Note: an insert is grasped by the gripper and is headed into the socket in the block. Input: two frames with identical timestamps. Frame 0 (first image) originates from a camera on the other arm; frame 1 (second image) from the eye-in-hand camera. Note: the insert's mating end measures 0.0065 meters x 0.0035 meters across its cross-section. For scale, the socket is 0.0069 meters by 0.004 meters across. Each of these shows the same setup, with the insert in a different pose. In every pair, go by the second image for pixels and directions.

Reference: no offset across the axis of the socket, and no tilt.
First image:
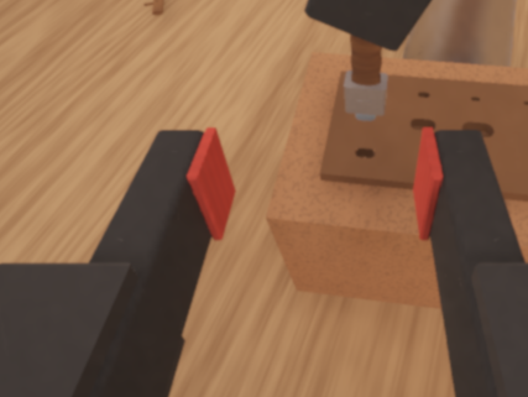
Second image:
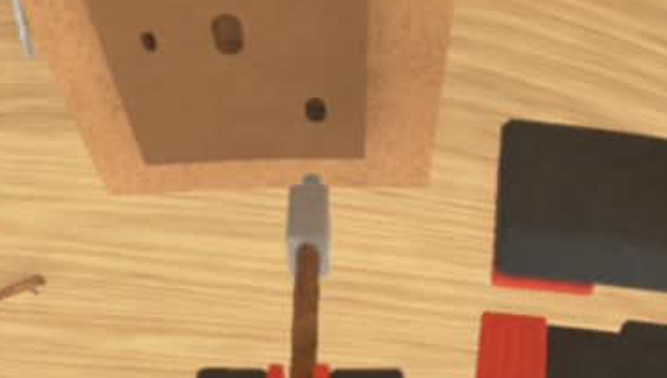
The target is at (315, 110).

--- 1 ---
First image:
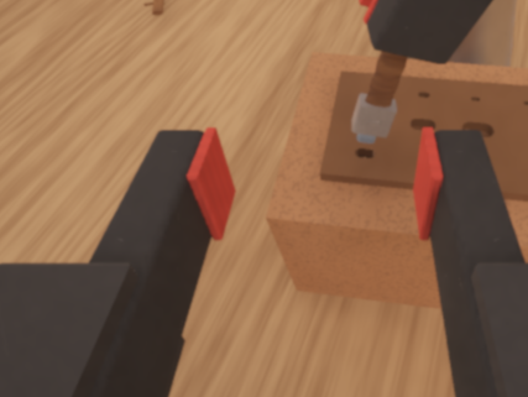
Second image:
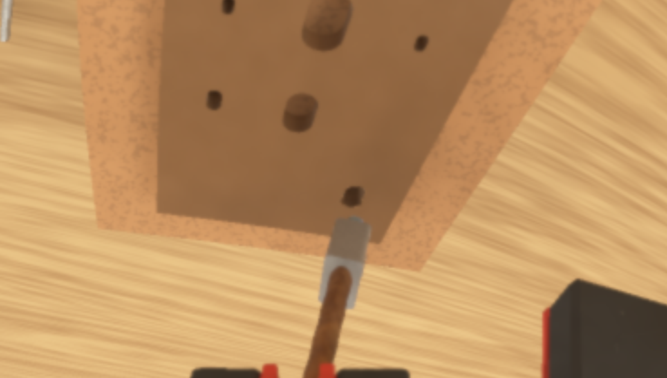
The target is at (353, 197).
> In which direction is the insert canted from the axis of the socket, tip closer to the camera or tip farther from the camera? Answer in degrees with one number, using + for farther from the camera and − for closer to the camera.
15.5
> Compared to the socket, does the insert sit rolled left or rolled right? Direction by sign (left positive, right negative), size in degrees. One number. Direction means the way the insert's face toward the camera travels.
7.9
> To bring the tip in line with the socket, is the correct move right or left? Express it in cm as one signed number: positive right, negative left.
-0.01
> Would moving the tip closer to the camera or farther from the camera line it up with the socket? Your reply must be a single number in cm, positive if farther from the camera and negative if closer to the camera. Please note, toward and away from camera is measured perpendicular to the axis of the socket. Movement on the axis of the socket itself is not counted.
0.01
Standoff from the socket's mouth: 0.82 cm

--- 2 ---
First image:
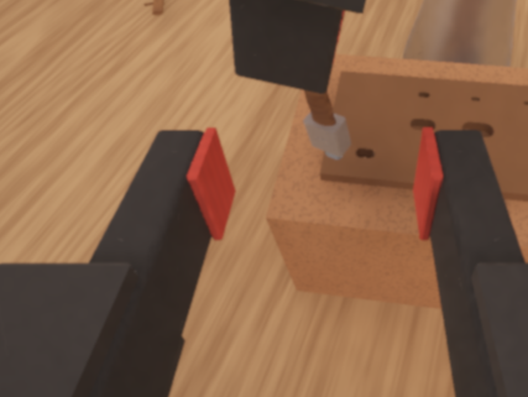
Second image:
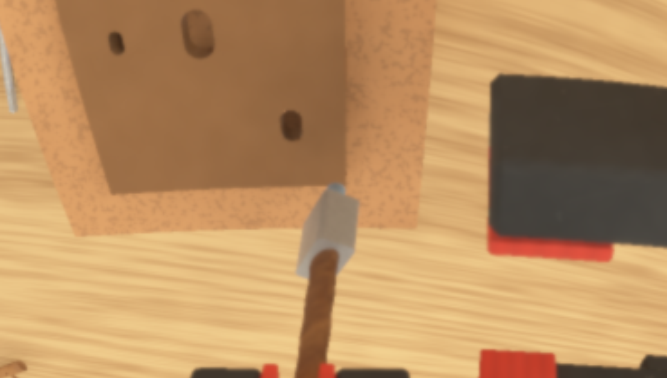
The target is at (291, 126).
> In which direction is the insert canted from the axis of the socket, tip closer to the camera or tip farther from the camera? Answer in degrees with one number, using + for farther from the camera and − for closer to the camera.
-9.2
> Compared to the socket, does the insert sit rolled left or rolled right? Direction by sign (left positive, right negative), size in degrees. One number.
-24.5
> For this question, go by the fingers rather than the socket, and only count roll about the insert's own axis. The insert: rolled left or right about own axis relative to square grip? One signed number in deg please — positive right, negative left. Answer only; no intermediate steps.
24.2
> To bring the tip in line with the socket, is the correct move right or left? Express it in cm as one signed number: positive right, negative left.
-0.90
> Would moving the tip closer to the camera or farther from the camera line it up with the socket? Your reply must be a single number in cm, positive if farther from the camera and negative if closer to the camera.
-0.84
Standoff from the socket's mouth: 0.93 cm

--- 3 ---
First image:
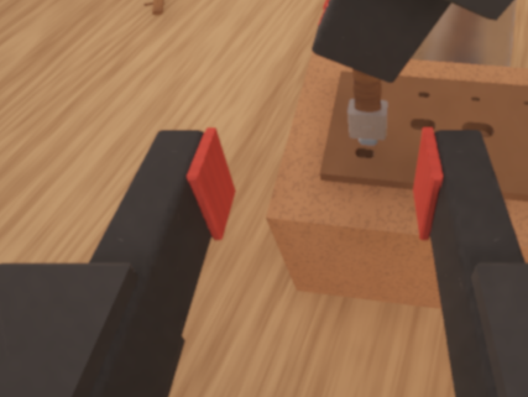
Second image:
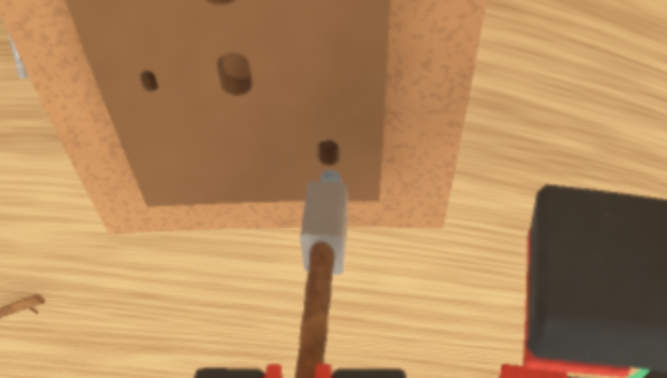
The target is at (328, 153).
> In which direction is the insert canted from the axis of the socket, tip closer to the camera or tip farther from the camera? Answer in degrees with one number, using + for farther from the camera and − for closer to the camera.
-2.0
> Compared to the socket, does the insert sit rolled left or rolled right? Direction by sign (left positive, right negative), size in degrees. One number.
0.6
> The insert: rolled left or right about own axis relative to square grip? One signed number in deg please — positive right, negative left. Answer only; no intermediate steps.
-0.6
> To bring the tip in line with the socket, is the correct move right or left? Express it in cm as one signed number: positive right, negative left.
-0.06
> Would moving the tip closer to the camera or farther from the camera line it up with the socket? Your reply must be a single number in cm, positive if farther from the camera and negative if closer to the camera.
0.12
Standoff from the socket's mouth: 0.82 cm
